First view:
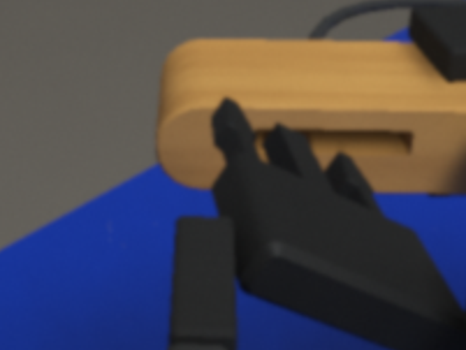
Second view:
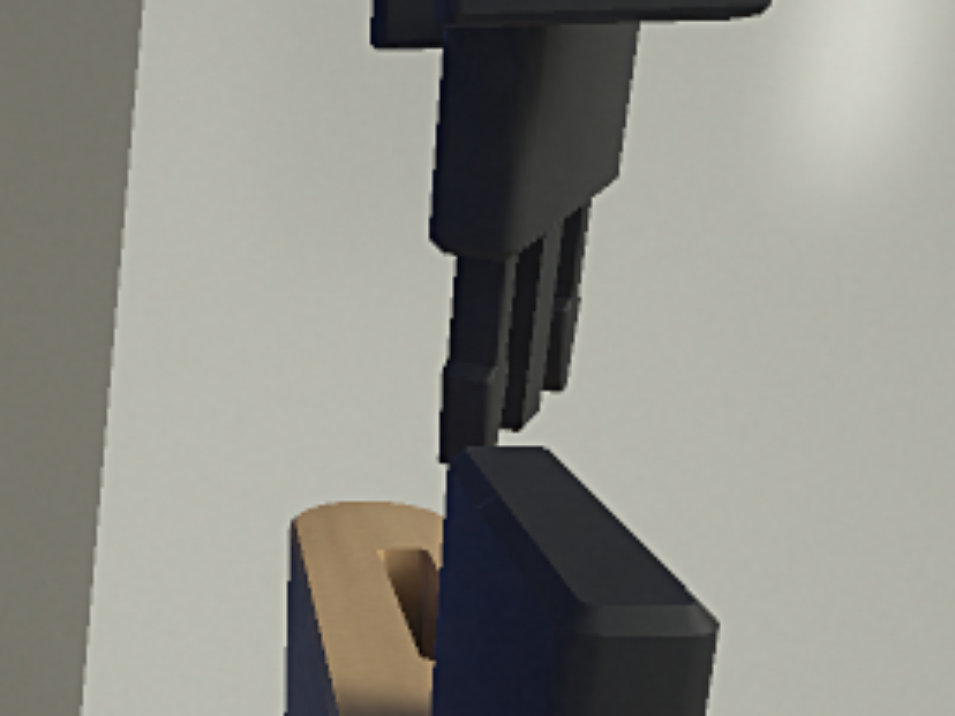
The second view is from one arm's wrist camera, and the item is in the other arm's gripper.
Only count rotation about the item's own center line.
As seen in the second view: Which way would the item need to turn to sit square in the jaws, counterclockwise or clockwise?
Counterclockwise
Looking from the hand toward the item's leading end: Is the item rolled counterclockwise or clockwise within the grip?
Clockwise
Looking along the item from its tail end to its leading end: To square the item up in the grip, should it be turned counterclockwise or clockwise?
Counterclockwise
